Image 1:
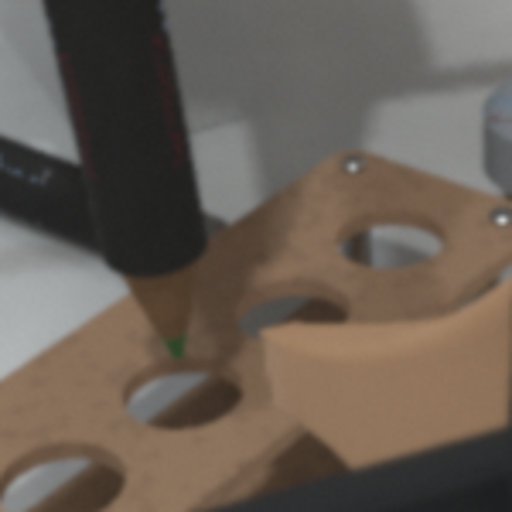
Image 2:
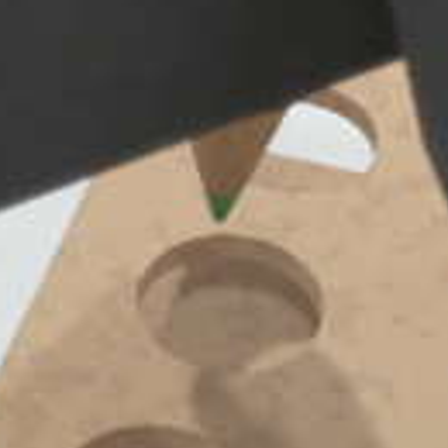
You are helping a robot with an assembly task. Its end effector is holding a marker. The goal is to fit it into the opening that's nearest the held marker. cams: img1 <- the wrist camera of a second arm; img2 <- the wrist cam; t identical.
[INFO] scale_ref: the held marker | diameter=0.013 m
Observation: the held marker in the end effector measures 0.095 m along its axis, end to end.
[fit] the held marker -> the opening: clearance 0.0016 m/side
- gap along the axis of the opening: 8 mm
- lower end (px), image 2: (218, 216)
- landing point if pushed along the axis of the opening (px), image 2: (215, 281)
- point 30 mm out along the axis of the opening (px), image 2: (248, 25)
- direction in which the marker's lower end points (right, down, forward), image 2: [-0.08, 0.86, 0.51]
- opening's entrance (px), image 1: (183, 391)
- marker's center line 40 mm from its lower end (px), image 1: (117, 69)
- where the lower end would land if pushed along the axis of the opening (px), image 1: (184, 403)
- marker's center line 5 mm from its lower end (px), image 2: (224, 171)
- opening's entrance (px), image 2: (230, 301)

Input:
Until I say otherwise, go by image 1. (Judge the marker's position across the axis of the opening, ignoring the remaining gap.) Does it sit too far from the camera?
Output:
No.

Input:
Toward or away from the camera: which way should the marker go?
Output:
Away from the camera

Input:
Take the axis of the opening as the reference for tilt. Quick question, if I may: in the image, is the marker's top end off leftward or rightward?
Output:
It is off 3° leftward.
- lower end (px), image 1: (178, 356)
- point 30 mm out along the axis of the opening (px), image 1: (156, 192)

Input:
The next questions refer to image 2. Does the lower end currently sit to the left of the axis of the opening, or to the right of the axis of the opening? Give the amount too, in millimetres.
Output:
left, 1 mm

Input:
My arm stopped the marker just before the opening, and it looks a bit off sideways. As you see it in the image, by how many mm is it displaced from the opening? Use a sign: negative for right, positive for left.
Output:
+1 mm
